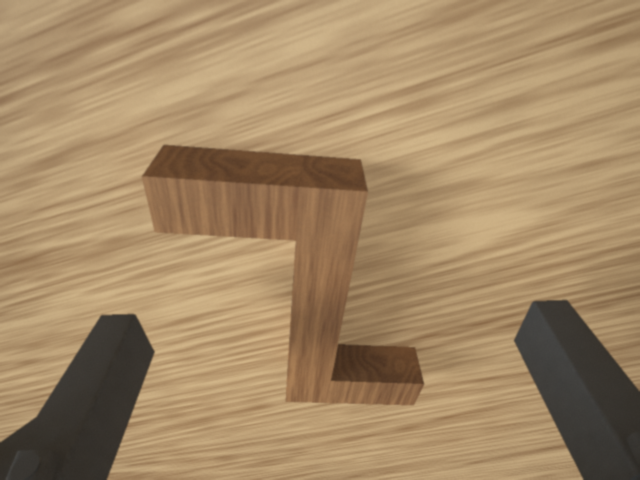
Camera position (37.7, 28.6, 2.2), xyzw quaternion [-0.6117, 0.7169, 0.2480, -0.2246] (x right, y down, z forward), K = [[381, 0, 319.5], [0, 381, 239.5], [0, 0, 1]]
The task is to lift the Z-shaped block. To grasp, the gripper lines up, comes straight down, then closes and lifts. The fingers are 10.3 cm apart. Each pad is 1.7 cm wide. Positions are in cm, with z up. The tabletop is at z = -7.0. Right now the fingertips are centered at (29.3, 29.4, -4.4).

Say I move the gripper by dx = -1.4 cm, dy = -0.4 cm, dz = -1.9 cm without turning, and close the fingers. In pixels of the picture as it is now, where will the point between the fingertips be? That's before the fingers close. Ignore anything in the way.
(349, 307)

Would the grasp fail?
No.

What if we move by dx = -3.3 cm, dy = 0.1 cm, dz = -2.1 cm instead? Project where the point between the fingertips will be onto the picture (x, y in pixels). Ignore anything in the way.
(338, 338)

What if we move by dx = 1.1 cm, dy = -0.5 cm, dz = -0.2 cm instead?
(345, 291)

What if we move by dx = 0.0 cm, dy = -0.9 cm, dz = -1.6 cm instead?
(359, 281)

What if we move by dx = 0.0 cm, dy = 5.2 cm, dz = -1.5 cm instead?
(167, 308)

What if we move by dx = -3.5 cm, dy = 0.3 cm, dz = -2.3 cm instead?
(335, 336)
